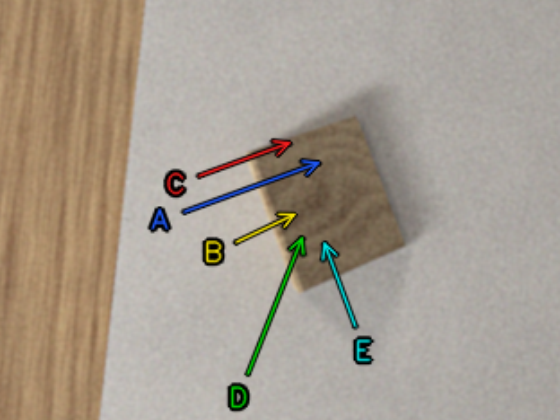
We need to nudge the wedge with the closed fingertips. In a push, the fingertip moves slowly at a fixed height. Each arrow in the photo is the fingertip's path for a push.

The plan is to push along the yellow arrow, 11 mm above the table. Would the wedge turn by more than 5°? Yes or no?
No
